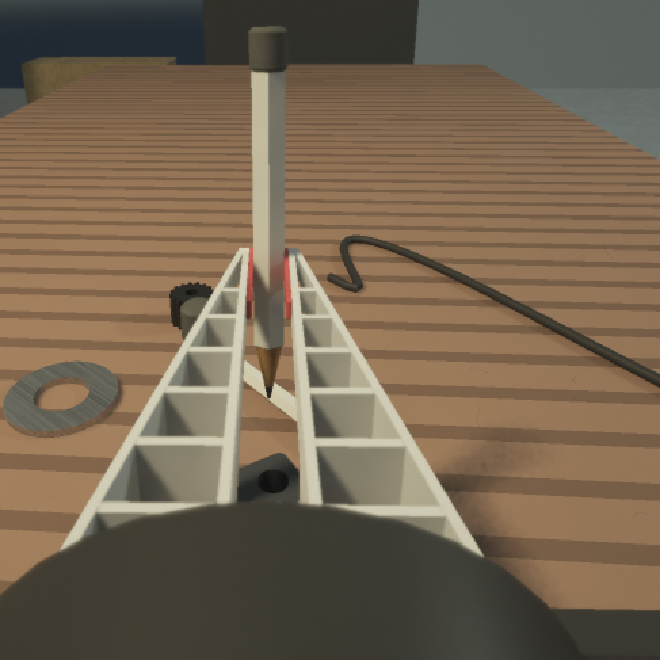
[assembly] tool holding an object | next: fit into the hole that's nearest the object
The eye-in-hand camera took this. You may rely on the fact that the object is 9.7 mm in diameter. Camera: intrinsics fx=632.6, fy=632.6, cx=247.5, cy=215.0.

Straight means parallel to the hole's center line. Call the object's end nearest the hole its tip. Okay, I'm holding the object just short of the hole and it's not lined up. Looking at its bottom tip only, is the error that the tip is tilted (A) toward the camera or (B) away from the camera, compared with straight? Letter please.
A
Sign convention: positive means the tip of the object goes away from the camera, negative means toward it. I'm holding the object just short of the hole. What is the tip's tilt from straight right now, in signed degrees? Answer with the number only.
-3
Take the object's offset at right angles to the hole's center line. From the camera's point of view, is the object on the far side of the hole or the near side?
The near side
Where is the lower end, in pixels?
[269, 397]
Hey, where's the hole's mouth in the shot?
[272, 481]
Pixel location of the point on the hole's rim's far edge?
[272, 469]
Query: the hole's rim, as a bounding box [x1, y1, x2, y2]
[257, 469, 288, 493]
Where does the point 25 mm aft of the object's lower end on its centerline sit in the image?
[268, 322]
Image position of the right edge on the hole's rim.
[288, 481]
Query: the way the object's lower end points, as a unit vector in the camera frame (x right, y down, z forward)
[0.01, 0.95, 0.31]
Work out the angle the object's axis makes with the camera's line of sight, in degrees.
56
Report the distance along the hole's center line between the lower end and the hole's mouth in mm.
36 mm
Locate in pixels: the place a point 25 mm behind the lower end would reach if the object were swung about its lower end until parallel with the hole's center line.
[268, 325]
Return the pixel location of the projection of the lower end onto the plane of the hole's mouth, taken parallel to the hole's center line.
[269, 491]
